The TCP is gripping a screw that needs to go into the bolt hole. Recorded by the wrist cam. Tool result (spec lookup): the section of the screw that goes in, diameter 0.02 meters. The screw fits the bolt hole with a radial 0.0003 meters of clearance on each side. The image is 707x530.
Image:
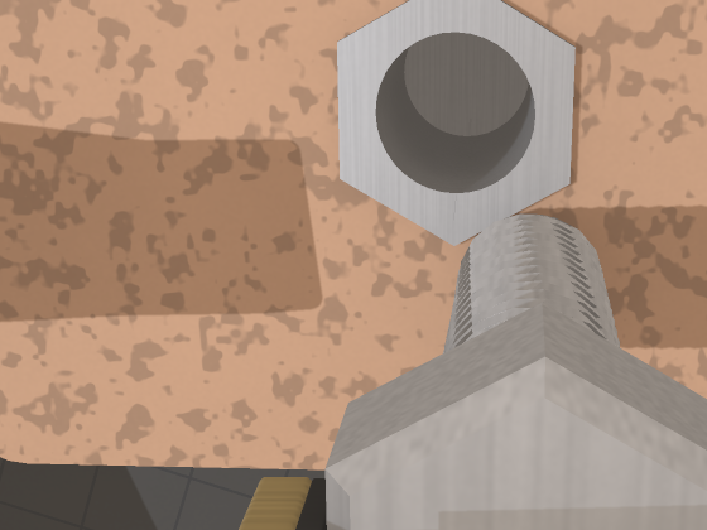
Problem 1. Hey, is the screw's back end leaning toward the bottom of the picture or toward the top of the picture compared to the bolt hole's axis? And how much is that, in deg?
1° down

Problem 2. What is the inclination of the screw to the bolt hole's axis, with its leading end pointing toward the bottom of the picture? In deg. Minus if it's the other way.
-1

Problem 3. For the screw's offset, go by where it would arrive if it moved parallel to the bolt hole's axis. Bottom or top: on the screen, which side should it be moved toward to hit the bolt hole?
top

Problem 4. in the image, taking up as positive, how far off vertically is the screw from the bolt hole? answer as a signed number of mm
-22 mm
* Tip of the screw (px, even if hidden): [529, 282]
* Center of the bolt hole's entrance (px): [455, 114]
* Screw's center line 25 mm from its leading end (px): [531, 341]
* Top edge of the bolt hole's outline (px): [454, 32]

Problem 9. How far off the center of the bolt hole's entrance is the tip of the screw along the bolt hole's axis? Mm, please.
Unclear from nearly end-on: about 0 to 3 mm. A side view would settle it.
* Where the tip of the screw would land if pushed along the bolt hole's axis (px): [529, 281]
